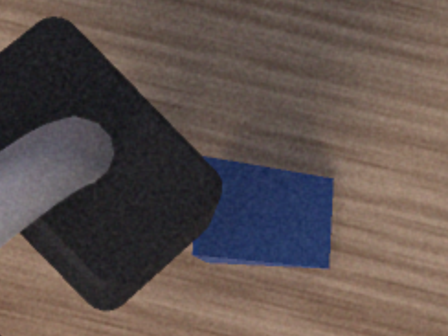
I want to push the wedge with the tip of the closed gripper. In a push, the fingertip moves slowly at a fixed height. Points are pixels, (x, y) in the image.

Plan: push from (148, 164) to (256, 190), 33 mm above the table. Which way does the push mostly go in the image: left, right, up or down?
right

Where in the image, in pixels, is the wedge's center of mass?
(249, 216)

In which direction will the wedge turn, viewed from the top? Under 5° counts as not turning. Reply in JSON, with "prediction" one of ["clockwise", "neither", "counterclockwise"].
{"prediction": "clockwise"}
